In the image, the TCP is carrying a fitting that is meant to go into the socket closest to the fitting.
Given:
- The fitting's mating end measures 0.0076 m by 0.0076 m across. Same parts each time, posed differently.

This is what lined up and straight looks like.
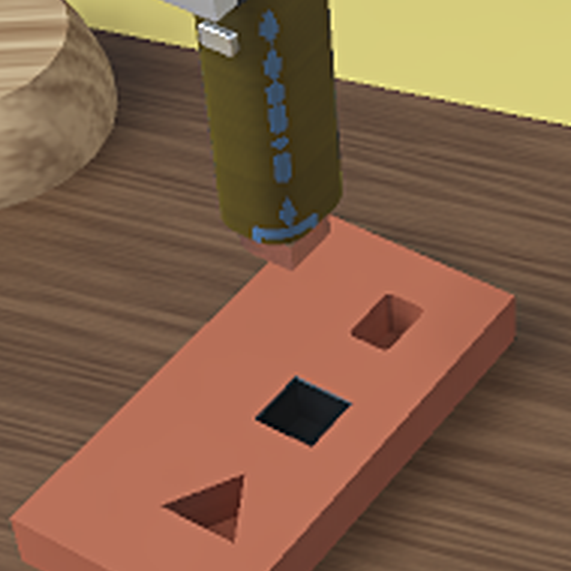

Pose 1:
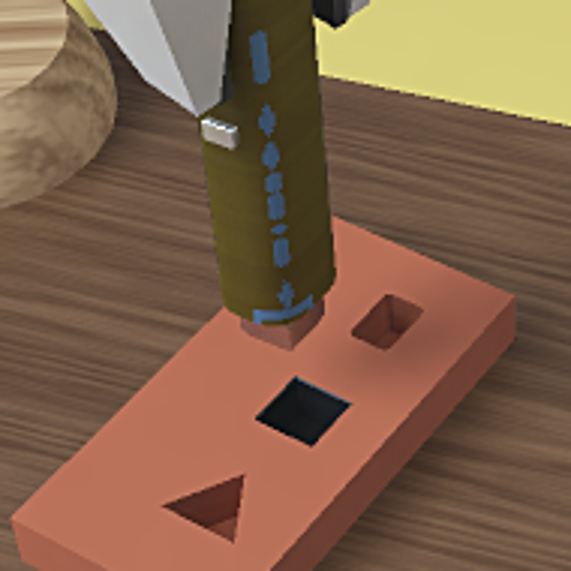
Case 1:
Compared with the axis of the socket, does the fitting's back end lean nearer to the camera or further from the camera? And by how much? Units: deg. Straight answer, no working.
3° further

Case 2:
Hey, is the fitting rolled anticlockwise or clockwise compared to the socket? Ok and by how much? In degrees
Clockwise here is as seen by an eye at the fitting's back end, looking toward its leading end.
2° anticlockwise
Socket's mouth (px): (303, 411)
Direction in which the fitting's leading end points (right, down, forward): [0.02, 0.69, 0.72]
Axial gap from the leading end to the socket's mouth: 10.1 mm

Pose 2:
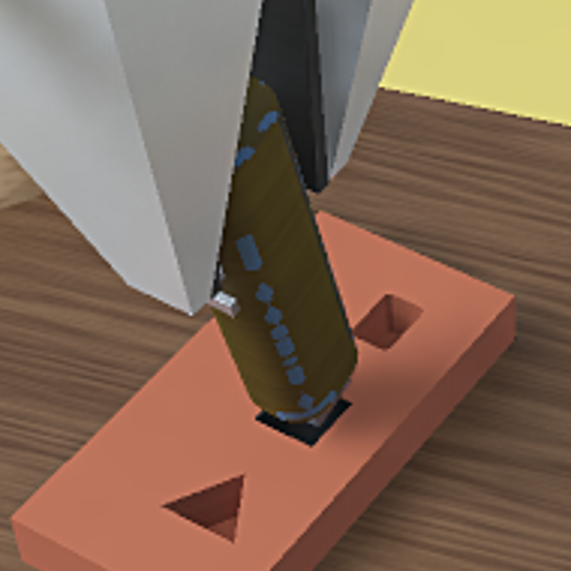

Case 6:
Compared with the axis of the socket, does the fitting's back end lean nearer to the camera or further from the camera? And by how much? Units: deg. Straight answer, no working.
14° nearer

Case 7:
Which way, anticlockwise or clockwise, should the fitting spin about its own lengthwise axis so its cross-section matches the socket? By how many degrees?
0°
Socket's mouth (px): (303, 411)
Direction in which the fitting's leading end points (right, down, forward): [0.10, 0.43, 0.90]
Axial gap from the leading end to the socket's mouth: 2.6 mm

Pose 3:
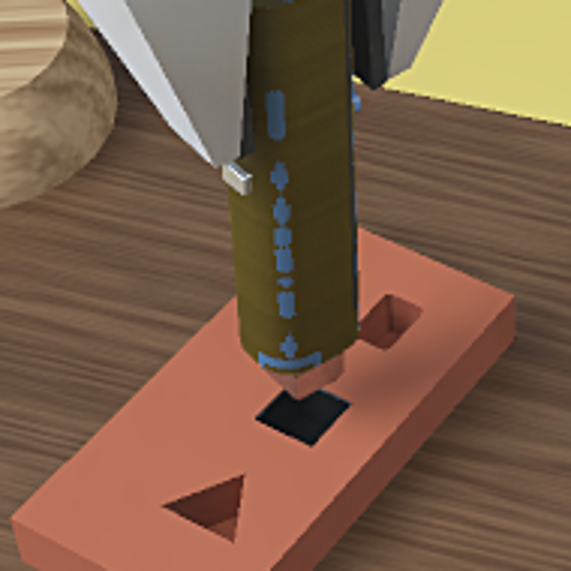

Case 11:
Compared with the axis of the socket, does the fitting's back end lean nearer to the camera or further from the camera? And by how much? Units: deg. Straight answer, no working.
3° further

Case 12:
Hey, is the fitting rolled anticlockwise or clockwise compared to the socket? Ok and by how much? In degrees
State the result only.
17° clockwise
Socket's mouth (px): (303, 411)
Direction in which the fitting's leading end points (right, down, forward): [-0.02, 0.69, 0.72]
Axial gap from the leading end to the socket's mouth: 6.3 mm

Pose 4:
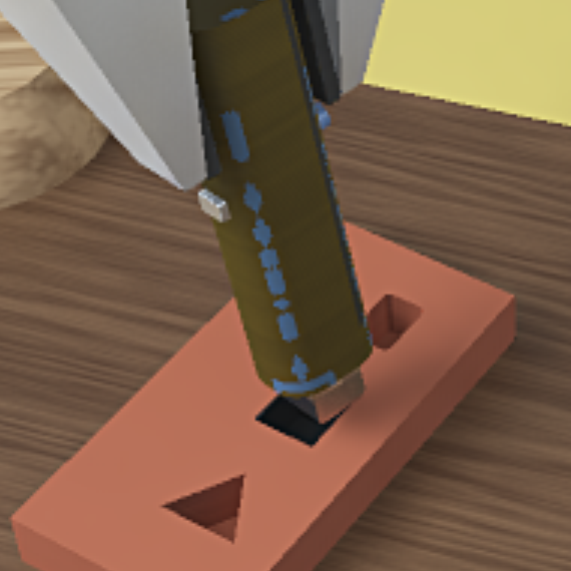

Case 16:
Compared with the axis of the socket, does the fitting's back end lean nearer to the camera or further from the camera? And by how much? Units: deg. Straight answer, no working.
6° further

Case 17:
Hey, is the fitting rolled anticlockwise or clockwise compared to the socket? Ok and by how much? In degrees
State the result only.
15° clockwise
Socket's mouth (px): (303, 411)
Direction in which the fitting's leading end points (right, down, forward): [0.15, 0.71, 0.69]
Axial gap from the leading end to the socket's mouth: 3.9 mm

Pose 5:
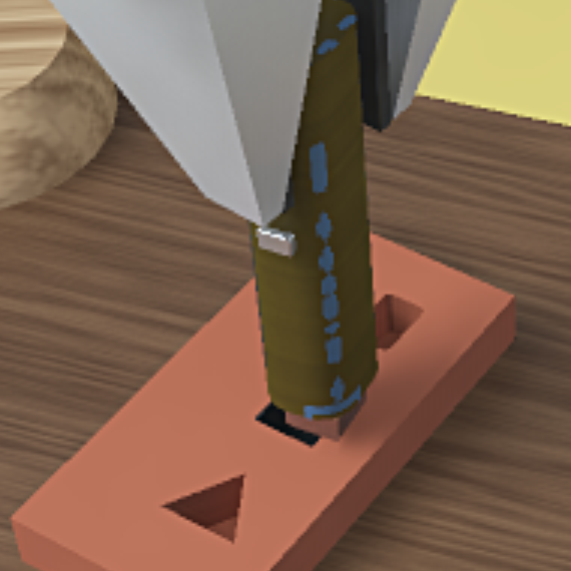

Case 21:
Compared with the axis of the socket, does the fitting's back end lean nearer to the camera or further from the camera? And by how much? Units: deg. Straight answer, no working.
2° further

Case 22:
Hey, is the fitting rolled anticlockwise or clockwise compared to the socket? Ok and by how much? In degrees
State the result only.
8° anticlockwise
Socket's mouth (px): (303, 411)
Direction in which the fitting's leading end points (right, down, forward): [0.01, 0.68, 0.73]
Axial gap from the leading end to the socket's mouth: 1.1 mm
